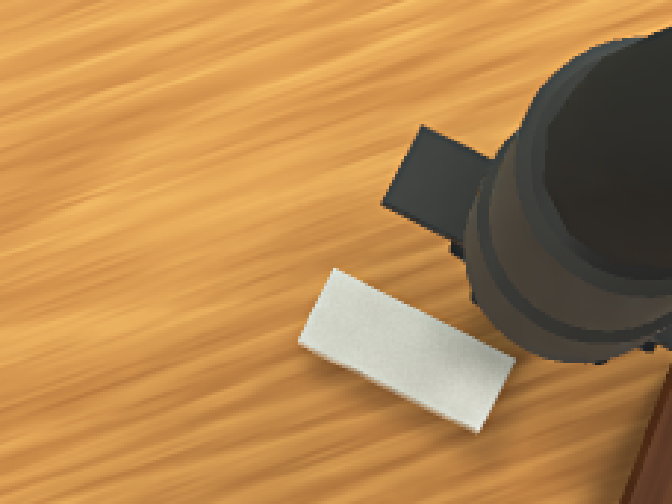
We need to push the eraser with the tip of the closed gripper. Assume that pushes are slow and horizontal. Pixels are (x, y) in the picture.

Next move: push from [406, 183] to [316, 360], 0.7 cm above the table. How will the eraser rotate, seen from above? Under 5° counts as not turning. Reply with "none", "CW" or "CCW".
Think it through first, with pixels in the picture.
In the picture, it goes mostly down.
The center of mass is at [406, 351].
The push's line passes left of the center of mass.
Pushing down, left of the center of mass, turns it counterclockwise.
Answer: CCW
